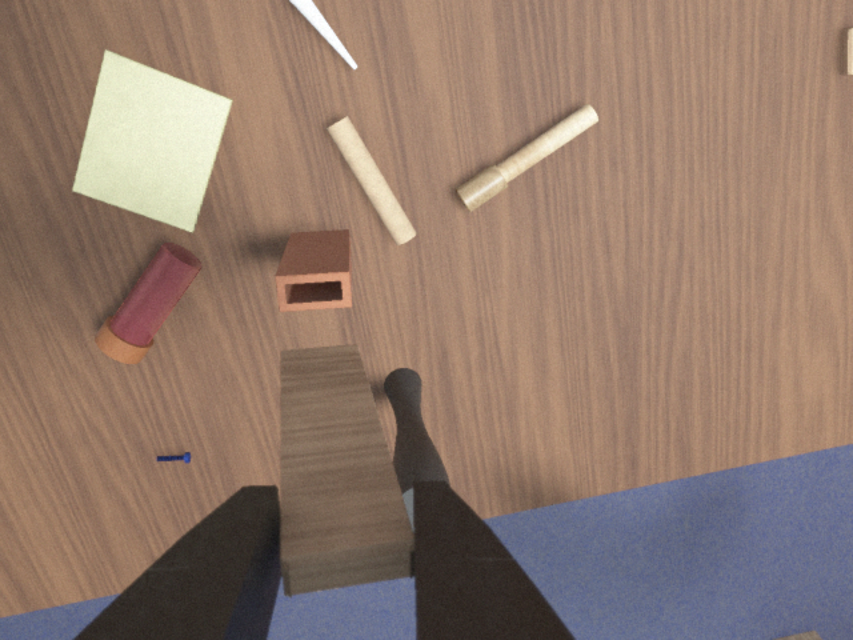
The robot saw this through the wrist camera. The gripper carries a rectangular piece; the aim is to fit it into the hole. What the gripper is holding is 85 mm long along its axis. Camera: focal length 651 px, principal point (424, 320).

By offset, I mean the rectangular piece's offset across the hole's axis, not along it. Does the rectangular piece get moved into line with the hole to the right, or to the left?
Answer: left

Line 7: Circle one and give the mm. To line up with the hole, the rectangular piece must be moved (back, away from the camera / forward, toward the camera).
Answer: Back, away from the camera, 5 mm

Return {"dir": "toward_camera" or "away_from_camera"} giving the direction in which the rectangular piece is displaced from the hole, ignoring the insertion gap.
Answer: {"dir": "toward_camera"}

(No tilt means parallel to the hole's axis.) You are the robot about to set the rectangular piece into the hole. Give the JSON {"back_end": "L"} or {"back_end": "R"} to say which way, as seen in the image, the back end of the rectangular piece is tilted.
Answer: {"back_end": "R"}
